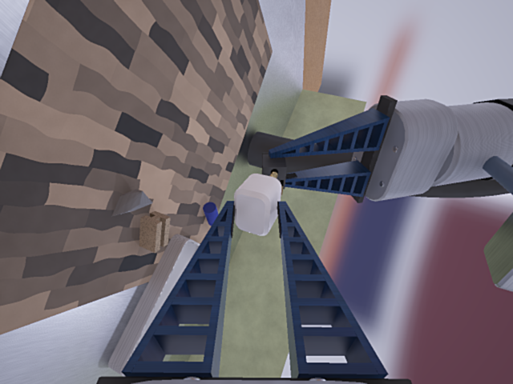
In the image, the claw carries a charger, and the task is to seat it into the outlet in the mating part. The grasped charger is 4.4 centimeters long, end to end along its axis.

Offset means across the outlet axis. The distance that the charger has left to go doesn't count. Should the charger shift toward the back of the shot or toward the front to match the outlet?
Toward the back
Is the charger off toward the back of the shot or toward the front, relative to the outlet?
Toward the front
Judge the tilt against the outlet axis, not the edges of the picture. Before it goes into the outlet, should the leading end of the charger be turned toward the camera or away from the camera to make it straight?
toward
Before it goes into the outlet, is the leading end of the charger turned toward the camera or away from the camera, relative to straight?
away
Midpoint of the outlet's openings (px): (274, 178)
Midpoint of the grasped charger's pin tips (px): (274, 181)
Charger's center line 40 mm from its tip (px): (252, 211)
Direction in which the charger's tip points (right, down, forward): [0.38, -0.49, 0.78]
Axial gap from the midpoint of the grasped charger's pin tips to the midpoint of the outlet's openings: 11.1 mm
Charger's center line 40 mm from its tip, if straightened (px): (277, 219)
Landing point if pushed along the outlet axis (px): (273, 173)
